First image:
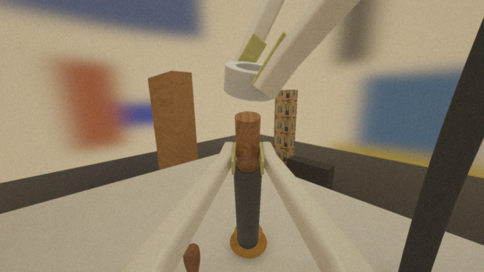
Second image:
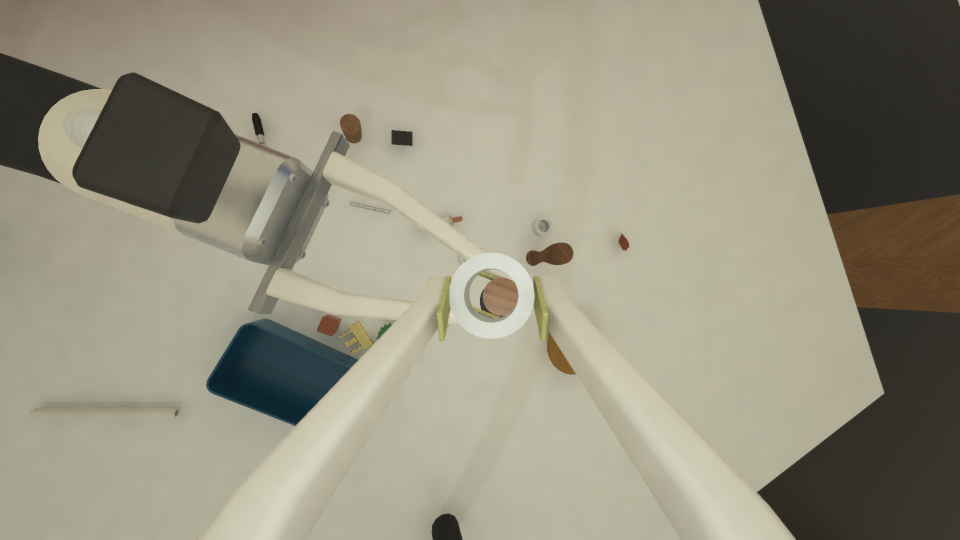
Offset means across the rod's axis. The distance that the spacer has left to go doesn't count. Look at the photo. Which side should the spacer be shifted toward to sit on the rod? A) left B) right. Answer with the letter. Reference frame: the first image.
A
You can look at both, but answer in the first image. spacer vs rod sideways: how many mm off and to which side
1 mm, right
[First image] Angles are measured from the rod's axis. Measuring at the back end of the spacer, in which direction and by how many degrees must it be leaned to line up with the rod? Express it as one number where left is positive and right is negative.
+7.7°
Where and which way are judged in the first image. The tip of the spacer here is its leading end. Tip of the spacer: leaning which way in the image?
Left
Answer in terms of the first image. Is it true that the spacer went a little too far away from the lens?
No
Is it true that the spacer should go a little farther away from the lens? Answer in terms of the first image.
Yes
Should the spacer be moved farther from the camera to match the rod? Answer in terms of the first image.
Yes
